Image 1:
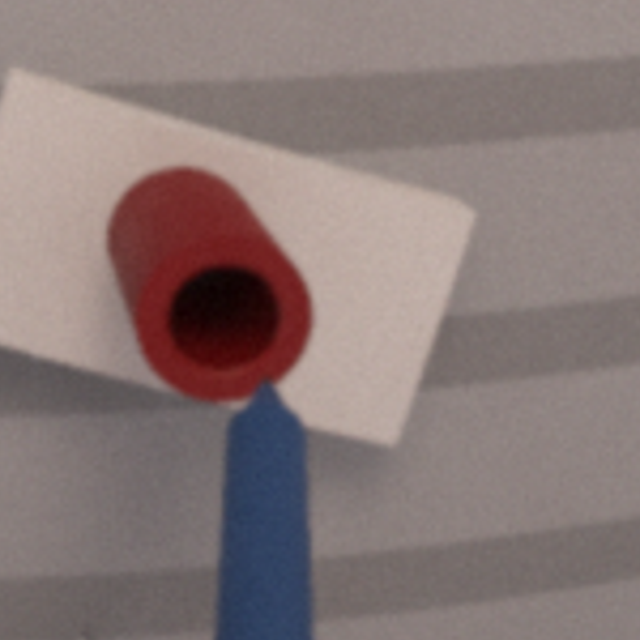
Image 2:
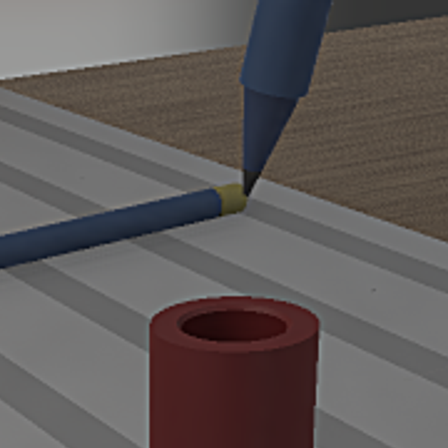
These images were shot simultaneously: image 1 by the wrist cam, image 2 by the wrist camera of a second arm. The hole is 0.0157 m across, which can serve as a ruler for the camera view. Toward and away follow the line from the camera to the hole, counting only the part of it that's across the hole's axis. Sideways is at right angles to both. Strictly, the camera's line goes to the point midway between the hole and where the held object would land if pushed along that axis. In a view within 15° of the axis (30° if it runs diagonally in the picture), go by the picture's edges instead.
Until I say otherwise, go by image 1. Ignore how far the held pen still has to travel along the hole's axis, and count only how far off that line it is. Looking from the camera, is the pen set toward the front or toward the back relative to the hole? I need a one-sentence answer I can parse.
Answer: It is set toward the back.

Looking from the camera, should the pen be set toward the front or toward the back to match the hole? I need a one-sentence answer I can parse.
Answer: It should be set toward the front.

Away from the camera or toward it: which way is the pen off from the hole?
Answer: away

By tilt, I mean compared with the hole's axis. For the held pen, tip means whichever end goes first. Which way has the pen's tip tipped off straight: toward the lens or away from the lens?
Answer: Toward the lens, by 3°.

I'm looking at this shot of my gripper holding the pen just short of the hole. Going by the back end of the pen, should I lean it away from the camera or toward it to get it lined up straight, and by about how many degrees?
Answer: Toward the camera, 3°

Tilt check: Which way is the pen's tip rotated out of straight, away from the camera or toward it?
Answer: The tip is rotated 3° toward the camera.

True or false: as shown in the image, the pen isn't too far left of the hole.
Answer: True

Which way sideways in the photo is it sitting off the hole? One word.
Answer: right

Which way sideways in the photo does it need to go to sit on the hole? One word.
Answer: left

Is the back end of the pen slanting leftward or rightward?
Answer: It slants leftward.

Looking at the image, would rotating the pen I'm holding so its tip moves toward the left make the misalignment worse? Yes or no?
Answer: No
